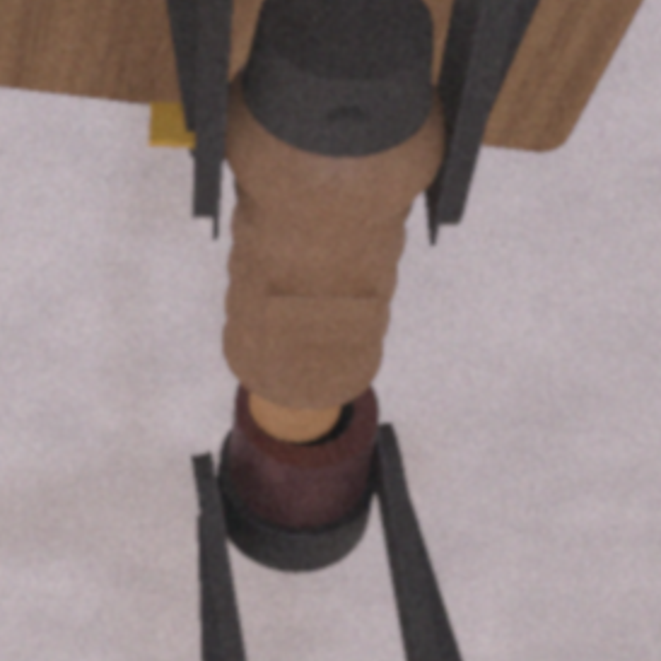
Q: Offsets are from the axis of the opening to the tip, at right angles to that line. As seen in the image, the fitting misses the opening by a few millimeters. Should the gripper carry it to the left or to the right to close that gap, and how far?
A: To the right, 1.6 mm
